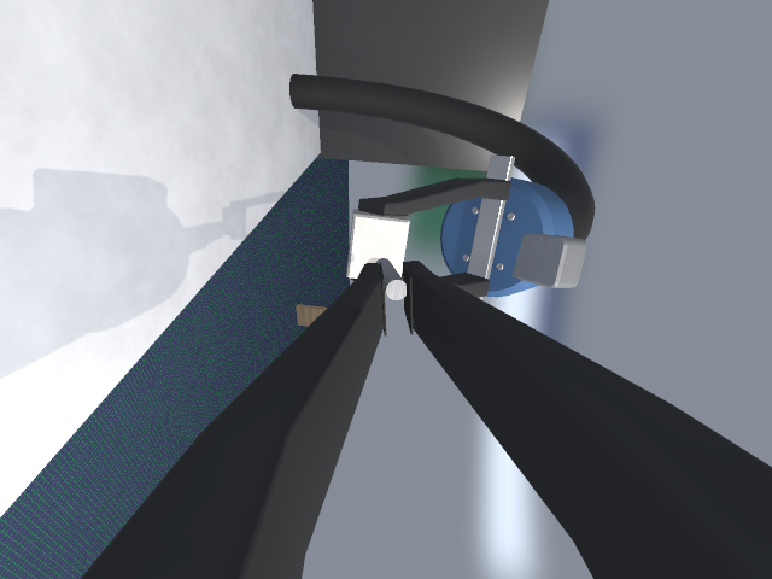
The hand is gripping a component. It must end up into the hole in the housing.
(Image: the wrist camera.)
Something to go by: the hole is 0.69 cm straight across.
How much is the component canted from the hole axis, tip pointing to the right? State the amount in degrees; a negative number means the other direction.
-3
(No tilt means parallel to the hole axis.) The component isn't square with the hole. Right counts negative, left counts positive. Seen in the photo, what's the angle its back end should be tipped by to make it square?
3°
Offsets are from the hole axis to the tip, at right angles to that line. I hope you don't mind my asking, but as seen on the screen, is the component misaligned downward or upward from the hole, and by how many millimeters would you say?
Upward, 5.6 mm
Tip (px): [383, 266]
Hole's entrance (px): [374, 265]
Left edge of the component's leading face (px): [374, 266]
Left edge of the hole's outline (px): [366, 265]
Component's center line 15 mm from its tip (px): [389, 277]
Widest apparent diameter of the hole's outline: 16 px
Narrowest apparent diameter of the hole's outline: 15 px
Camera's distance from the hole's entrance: 16.5 cm
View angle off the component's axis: 15°
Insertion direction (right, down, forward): [-0.07, -0.28, 0.96]
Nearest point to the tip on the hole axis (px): [378, 281]
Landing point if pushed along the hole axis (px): [378, 252]
